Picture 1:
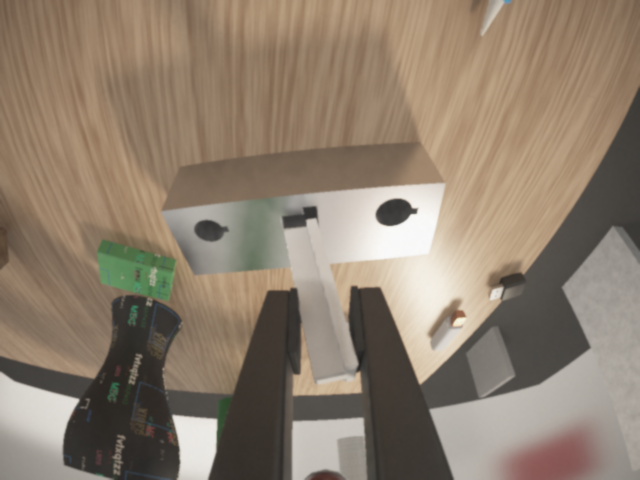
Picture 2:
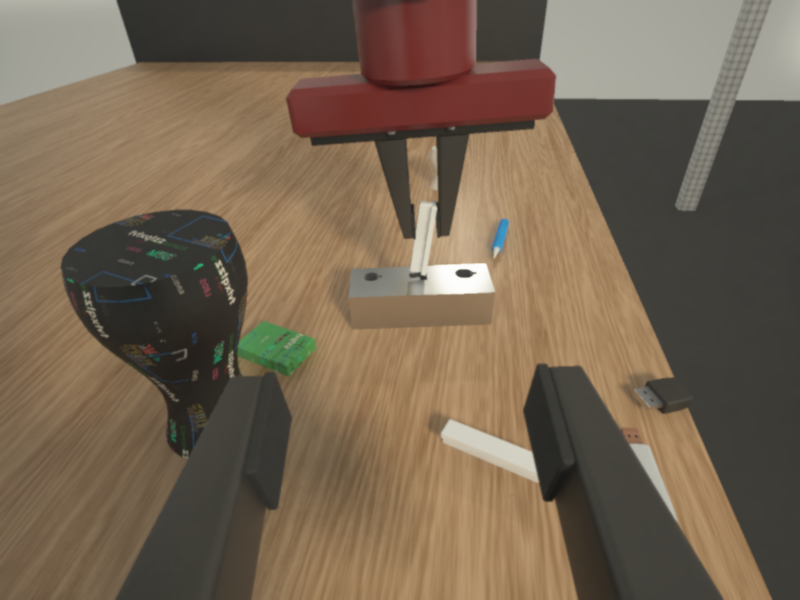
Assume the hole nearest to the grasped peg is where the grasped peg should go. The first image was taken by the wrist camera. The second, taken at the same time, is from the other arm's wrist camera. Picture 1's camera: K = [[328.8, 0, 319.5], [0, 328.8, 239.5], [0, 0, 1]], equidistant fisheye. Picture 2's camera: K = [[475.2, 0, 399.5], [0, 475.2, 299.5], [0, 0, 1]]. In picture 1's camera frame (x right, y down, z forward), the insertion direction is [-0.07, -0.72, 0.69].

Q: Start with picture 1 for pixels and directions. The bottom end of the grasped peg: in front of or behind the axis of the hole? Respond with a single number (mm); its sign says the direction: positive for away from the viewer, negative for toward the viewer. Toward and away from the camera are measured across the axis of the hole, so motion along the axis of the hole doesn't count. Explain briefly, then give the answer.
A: Picture 1: leading end at (300, 231), hole at (300, 221)
Picture 2: leading end at (417, 271), hole at (417, 275)
Let g be the gap along the axis, d the offset away from picture 1's camera, and s the offset to the right in picture 1
s ≈ 0.1 mm
In picture 1 it looks 3.3 mm out along the axis: 0.68 g + 0.73 d = 3.3
In picture 2 it looks 2.9 mm out along the axis: 0.84 g - 0.54 d - 0.01 s = 2.9
Solving: g = 4.0 mm, d = 0.8 mm
=> 0.8
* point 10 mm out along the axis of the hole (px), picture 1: (300, 242)
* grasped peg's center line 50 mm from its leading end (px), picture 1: (333, 367)
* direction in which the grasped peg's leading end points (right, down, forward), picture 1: [-0.20, -0.71, 0.67]
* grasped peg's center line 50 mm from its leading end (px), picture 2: (427, 207)
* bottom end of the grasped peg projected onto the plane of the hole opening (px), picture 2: (417, 275)
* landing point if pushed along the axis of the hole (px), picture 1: (300, 223)
